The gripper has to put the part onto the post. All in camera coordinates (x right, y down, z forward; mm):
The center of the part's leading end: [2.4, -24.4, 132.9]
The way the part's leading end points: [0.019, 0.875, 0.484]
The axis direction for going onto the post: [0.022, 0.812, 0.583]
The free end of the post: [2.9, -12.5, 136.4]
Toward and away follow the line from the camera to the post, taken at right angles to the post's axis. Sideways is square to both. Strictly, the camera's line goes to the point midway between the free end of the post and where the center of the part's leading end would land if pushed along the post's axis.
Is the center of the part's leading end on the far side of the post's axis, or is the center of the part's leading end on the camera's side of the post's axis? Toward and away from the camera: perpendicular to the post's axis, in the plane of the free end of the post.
far side

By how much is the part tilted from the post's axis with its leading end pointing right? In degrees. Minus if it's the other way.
0

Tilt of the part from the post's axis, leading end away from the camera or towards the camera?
towards
